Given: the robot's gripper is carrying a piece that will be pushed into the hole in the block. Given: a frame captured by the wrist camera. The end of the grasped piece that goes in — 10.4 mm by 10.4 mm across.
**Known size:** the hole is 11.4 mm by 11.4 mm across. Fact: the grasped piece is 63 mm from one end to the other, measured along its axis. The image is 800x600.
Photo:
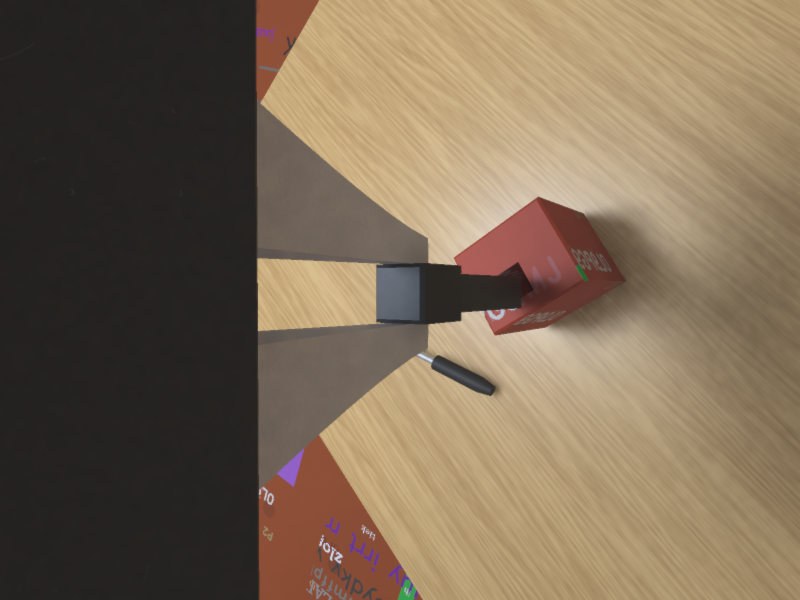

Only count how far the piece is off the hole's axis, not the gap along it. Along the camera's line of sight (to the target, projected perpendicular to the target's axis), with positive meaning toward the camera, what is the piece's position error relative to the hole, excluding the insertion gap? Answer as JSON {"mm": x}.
{"mm": 2}
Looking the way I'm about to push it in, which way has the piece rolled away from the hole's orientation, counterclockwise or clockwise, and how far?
Clockwise, 31°.
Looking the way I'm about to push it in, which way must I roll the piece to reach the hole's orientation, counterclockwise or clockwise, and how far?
Counterclockwise, 31°.
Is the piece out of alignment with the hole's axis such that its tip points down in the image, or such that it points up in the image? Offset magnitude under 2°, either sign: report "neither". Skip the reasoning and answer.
neither
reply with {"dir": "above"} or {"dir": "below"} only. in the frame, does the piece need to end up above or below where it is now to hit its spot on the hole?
{"dir": "above"}
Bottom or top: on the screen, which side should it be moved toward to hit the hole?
top
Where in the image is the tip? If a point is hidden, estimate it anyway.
(507, 292)
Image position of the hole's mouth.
(512, 284)
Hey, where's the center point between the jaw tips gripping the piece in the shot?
(422, 293)
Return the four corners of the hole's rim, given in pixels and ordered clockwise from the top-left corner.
(492, 278), (518, 261), (534, 289), (507, 306)
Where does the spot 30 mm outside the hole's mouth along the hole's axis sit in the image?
(472, 283)
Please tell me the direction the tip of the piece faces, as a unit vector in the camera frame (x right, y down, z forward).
[0.57, -0.02, 0.82]
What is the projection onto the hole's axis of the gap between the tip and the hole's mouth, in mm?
9 mm
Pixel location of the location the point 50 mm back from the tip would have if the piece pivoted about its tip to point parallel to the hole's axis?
(427, 293)
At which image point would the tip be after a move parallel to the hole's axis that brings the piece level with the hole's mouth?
(518, 292)
